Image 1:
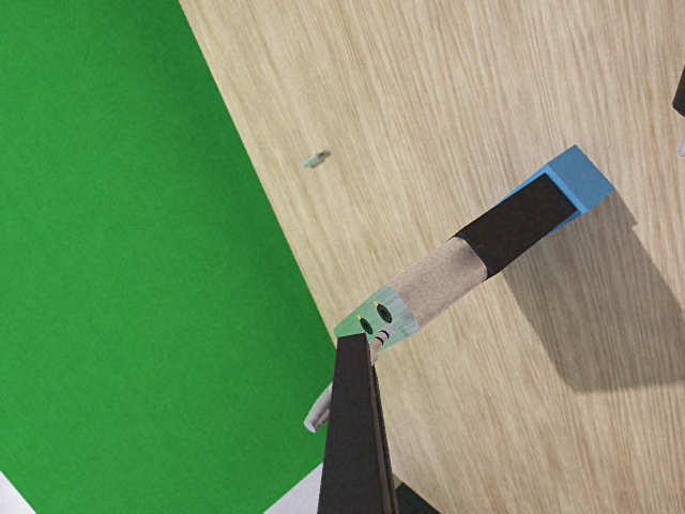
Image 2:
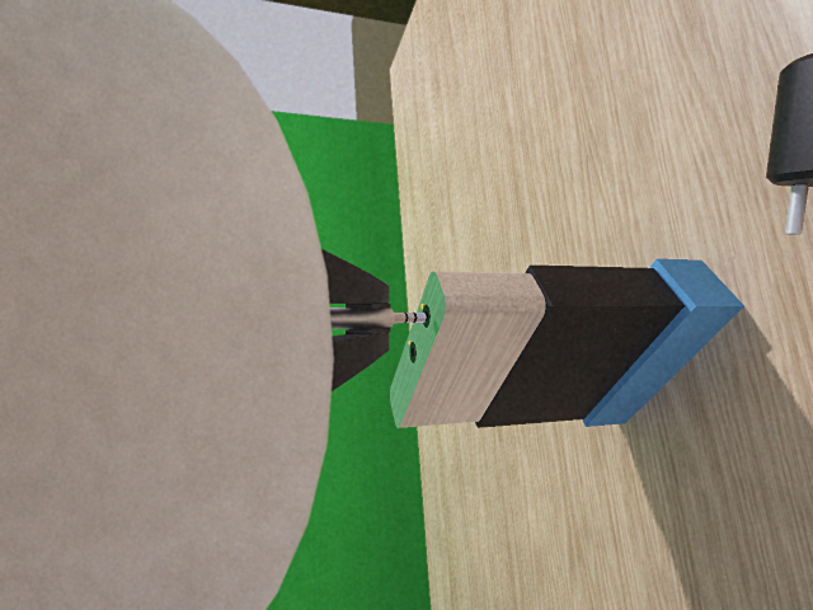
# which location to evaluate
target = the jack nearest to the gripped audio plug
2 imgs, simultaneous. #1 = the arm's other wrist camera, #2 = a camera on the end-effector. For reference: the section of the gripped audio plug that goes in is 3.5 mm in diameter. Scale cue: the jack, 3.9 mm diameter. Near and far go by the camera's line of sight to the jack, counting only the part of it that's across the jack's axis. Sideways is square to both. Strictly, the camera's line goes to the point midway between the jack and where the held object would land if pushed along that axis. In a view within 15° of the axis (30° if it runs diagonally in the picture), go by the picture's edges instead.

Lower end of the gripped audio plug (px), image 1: [390, 326]
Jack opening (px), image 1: [384, 313]
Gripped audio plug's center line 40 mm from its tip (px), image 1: [321, 411]
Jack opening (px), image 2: [426, 316]
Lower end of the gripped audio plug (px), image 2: [424, 317]
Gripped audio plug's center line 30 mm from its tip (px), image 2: [344, 318]
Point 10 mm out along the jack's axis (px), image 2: [399, 316]
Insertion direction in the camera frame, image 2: [0.96, 0.00, 0.29]
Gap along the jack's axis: 3.3 mm
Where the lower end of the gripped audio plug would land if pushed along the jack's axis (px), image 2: [433, 317]
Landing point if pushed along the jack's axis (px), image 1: [397, 321]

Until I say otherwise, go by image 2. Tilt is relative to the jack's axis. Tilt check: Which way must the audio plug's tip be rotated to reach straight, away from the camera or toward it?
The tip must be rotated 16° toward the camera.

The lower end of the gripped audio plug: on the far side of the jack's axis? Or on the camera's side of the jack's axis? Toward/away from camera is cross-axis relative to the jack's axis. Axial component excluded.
Camera's side

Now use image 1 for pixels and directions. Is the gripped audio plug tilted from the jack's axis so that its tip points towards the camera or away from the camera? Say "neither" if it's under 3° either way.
Away

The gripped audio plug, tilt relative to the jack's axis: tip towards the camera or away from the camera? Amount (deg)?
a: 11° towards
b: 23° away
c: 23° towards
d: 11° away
d
